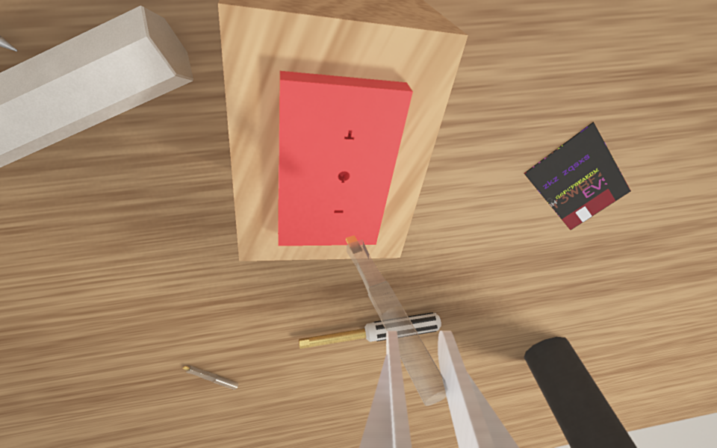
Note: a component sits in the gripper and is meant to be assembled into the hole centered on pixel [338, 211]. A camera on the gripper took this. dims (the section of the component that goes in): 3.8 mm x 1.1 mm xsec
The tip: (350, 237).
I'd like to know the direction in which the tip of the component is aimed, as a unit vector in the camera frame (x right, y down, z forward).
[-0.39, -0.64, 0.66]
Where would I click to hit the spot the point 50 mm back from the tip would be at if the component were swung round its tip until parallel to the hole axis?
(375, 358)
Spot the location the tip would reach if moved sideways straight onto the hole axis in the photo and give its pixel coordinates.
(346, 251)
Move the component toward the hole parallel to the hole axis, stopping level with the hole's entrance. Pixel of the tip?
(341, 198)
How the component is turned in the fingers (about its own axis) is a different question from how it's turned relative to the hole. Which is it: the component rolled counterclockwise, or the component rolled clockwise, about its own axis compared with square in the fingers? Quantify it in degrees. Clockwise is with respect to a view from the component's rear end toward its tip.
Unclear from this view: probably between 21° clockwise and 16° counterclockwise. I'd look again from closer, or from another side.
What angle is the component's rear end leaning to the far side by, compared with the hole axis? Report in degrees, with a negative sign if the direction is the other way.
4
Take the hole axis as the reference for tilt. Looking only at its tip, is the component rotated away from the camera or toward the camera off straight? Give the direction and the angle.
Toward the camera, 4°
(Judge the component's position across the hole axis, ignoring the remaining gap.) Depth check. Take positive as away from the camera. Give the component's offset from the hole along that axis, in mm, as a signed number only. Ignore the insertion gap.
-7.0
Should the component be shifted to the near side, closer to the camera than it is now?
No
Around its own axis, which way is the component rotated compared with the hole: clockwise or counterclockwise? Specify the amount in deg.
Unclear from this view: probably between 8° clockwise and 29° counterclockwise. A closer look or another angle would help.
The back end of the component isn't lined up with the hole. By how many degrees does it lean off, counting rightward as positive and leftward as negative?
+13°
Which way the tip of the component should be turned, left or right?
It should be turned to the right.
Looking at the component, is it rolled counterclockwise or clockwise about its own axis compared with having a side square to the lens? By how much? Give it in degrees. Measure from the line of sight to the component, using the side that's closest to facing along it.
Unclear from this view: somewhere between 28° clockwise and 8° counterclockwise. A closer look or another angle would help.
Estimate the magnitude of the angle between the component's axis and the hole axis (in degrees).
13°
